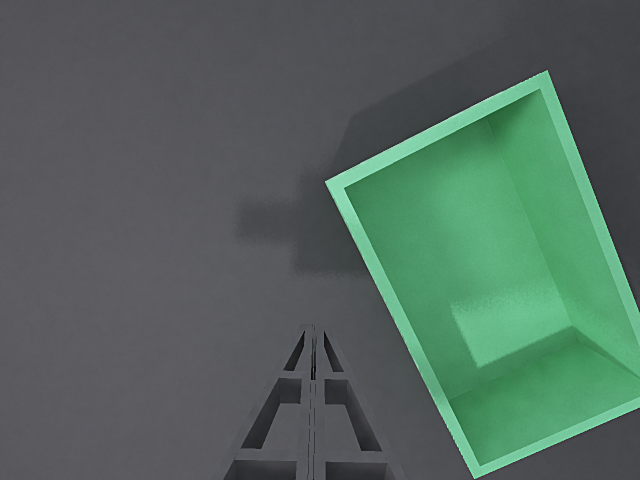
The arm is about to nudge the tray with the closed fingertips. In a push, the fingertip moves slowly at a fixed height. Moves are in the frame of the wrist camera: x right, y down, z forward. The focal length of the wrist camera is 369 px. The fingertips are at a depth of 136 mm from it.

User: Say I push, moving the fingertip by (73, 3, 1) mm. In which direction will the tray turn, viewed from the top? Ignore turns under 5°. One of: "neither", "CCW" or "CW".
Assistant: CCW

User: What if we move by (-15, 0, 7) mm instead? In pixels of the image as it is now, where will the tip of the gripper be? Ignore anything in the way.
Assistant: (275, 326)
